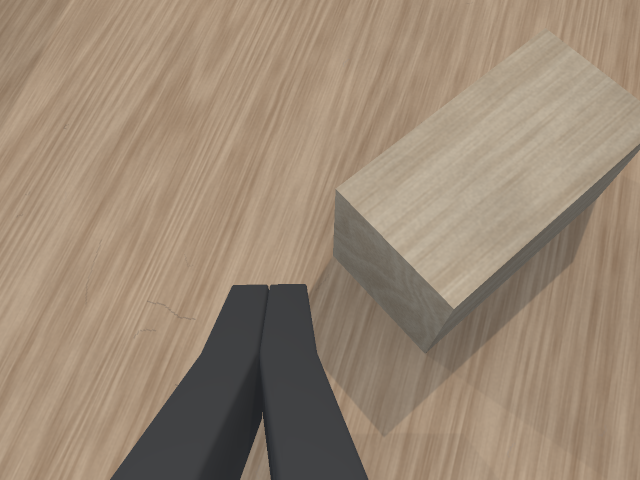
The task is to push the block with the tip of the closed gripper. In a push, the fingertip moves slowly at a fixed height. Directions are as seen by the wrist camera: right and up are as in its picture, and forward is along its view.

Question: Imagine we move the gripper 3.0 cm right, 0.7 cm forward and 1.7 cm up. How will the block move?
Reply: It slides along with almost no turn.

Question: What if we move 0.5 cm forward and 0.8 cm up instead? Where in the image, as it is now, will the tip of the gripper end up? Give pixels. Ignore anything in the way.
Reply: (272, 274)

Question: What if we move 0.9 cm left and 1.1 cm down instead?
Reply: (225, 371)

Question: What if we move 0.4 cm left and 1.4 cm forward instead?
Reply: (257, 308)

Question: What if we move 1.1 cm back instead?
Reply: (265, 322)

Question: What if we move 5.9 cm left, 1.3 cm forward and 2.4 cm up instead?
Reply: (11, 202)

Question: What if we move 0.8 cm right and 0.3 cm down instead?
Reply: (308, 331)
